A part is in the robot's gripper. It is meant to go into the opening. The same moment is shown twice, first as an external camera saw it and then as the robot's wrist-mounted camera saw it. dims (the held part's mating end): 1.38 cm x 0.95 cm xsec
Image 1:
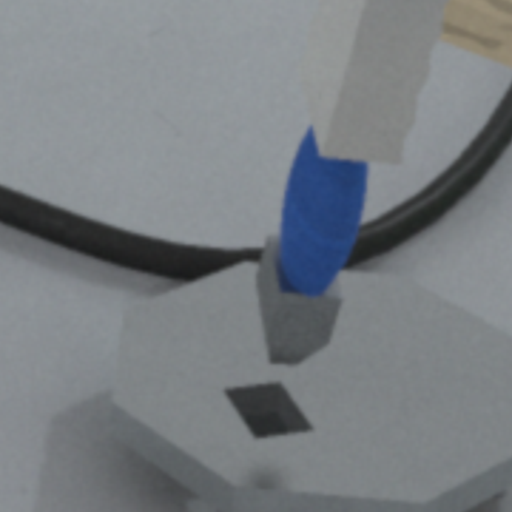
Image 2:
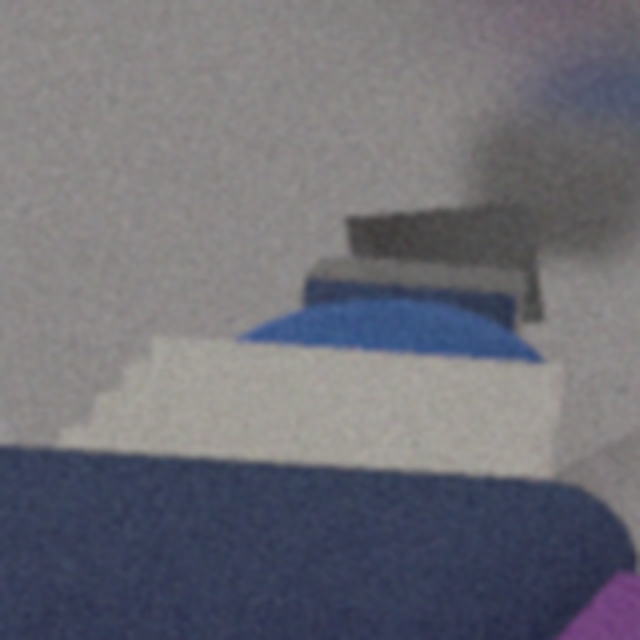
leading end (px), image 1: [280, 351]
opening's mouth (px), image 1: [268, 409]
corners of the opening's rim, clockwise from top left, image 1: [222, 389], [280, 381], [314, 430], [255, 439]
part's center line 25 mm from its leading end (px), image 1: [318, 219]
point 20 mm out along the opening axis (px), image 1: [280, 294]
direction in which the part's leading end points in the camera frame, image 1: [-0.23, 0.88, 0.41]
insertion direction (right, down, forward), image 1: [-0.10, 0.95, 0.29]
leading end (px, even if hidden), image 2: [430, 308]
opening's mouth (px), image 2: [445, 270]
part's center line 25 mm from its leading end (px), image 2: [390, 382]
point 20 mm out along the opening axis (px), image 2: [369, 346]
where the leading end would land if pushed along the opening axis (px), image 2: [470, 267]
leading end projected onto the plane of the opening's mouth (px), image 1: [272, 416]
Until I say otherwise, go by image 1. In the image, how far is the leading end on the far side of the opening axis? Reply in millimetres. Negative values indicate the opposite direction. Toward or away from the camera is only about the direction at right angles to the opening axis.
-1.7
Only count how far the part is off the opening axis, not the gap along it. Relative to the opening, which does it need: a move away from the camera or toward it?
away
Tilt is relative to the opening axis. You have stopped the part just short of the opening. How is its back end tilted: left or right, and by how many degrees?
Right, 8°
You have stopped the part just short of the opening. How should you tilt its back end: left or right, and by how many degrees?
Left, 8°
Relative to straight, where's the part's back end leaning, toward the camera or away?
It's leaning toward the camera.
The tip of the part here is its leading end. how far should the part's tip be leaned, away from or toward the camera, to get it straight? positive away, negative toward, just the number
-7°
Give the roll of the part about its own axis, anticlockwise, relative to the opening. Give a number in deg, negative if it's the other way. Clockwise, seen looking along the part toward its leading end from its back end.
-13
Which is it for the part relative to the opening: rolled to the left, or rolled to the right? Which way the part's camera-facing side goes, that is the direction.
left
